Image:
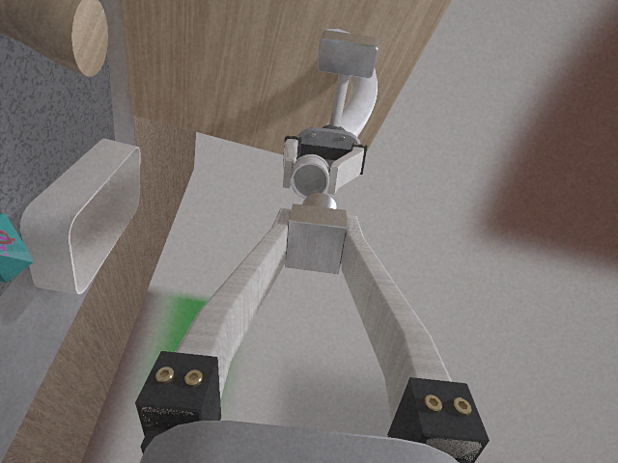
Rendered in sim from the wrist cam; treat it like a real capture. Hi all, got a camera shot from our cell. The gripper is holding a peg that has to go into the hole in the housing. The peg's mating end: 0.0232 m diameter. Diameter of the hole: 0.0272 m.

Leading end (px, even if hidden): (319, 207)
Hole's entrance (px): (309, 181)
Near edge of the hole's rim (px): (310, 164)
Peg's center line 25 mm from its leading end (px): (317, 226)
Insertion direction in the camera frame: [0.05, -0.38, 0.92]
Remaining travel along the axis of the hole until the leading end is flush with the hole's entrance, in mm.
Can't tell exactly at this size: about 28 to 56 mm. A closer look would help.
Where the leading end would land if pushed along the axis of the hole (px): (319, 186)
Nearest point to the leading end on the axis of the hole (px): (307, 201)
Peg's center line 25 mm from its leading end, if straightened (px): (319, 221)
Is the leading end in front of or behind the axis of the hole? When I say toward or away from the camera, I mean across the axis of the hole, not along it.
Behind
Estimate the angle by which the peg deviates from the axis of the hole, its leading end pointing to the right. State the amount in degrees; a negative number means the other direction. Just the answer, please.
3
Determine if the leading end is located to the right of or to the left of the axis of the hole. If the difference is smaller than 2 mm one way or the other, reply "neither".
Right
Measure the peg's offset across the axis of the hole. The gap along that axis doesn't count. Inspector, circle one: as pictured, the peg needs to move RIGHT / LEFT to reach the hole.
Left
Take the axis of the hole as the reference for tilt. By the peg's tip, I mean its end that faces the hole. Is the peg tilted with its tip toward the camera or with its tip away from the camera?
It's tilted 7° with its tip toward the camera.
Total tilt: 7 deg
